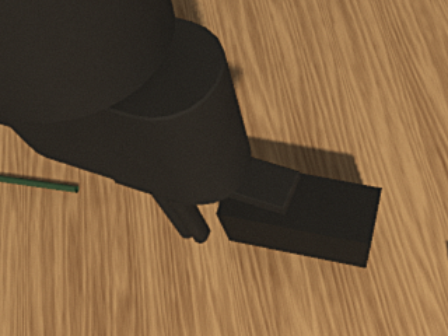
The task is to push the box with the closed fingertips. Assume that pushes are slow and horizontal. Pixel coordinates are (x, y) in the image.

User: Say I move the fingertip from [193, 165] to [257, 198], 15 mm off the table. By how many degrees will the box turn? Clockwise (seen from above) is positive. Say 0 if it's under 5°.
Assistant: 0
